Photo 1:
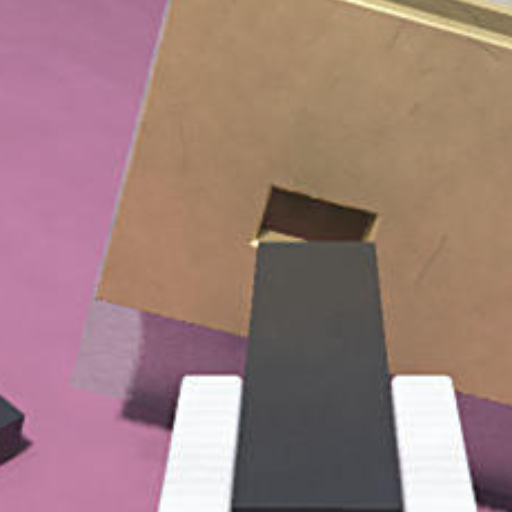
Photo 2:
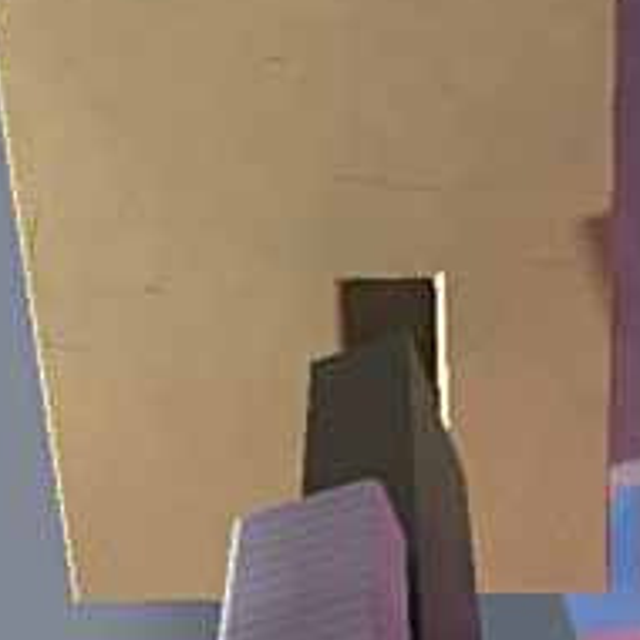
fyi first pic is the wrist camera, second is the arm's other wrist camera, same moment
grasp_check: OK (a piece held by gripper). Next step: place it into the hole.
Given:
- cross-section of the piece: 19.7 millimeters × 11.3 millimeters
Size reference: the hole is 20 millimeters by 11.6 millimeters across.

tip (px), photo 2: [389, 419]
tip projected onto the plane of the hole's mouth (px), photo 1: [315, 229]
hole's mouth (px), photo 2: [391, 354]
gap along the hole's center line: 15.4 mm
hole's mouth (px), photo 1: [316, 229]
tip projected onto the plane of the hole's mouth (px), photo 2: [391, 355]
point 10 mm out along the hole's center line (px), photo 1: [316, 255]
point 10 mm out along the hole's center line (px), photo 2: [390, 395]
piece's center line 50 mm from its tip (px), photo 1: [316, 473]
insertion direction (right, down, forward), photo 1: [0.02, -0.40, 0.92]

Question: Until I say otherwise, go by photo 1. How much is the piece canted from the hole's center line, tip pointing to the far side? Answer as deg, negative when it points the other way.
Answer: -1

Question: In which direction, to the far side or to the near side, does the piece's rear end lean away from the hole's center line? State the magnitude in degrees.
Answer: far side, 1 deg
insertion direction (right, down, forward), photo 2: [0.04, -0.42, 0.91]

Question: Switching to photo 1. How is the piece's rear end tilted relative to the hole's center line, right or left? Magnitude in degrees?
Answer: 0 deg
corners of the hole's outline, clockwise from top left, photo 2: [338, 281], [436, 278], [441, 425], [347, 427]
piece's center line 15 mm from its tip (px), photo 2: [390, 492]
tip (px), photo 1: [316, 270]
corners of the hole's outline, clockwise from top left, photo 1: [272, 187], [377, 216], [358, 269], [255, 242]

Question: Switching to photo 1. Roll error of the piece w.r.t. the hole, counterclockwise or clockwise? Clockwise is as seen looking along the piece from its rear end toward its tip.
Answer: counterclockwise

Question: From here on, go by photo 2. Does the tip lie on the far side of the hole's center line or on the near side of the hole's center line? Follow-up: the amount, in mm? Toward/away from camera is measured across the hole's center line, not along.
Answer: far side, 0.1 mm
